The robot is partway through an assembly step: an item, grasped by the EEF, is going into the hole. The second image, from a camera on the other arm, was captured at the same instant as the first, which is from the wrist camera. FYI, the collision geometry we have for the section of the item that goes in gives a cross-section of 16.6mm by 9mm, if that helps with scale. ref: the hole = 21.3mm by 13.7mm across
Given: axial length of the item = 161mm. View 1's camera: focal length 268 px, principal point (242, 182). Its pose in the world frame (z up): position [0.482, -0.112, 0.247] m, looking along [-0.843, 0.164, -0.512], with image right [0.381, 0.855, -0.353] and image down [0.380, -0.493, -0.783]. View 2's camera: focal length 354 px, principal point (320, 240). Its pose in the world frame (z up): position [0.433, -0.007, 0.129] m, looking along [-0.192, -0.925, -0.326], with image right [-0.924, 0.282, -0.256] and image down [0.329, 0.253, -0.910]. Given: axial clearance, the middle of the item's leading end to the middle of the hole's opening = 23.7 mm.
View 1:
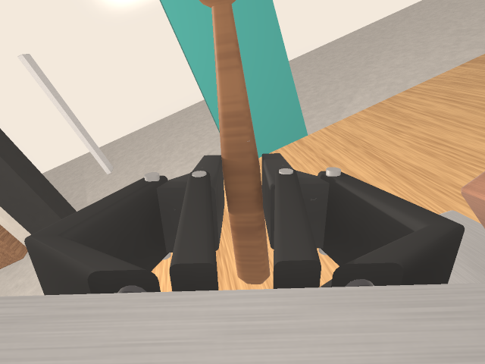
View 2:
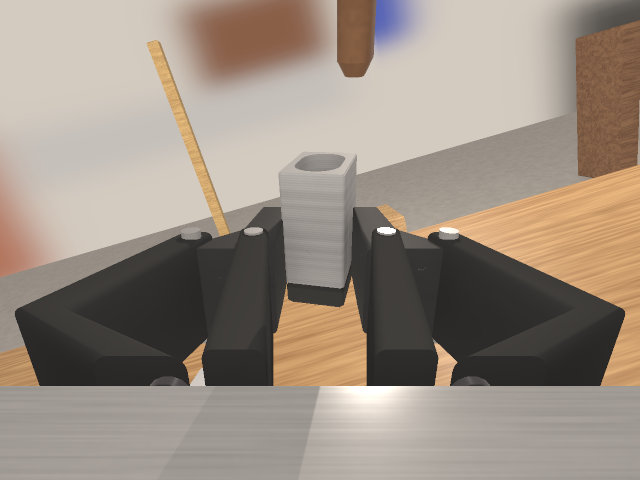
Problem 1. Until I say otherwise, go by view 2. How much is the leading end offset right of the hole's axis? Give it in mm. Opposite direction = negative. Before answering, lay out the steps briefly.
Leading end at (355, 74), hole at (320, 161)
Gap along the axis ≈ 23.7 mm
Pushed straight in, it lands at (353, 157)
Its miss has a component of 33.1 px right
Scale that way ≈ 3.25 px/mm
Offset = 33.1 / 3.25 = 10.2 mm
Final answer: 10.2

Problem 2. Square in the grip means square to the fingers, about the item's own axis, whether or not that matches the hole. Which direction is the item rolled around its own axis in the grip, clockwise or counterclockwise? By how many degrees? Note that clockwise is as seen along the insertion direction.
12° clockwise

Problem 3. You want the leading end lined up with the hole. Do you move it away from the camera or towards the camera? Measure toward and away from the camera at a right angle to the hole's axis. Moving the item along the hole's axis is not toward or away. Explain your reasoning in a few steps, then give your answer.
View 2: leading end at (355, 74), hole at (320, 161)
View 1: leading end at (254, 280), hole at (276, 330)
Let g be the gap along the axis, d the offset away from view 2's camera, and s the offset to the right in view 2
s ≈ 10.2 mm
In view 2 it looks 24.1 mm out along the axis: 0.97 g + 0.24 d - 0.01 s = 24.1
In view 1 it looks -3.7 mm across the axis (right is positive): -0.99 d + 0.14 s = -3.7
Solving: g = 23.7 mm, d = 5.2 mm
Final answer: towards

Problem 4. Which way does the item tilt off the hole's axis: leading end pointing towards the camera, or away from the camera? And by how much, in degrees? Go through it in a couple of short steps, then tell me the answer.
If it were straight, the item would be seen about 88° from end-on
It's seen about 80° from end-on
Its rear end leans 88 - 80 = 8° towards the camera, so its leading end points away from the camera
Final answer: 8° away
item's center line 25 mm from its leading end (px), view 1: (249, 237)
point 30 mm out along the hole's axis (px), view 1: (262, 282)
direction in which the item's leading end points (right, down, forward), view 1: [0.11, 0.94, 0.32]
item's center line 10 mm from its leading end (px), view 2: (356, 33)
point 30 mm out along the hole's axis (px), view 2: (318, 49)
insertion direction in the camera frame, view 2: [0.02, 0.89, 0.45]
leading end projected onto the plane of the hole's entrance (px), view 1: (265, 316)

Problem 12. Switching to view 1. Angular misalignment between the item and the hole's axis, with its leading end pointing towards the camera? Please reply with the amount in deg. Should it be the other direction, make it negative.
-1
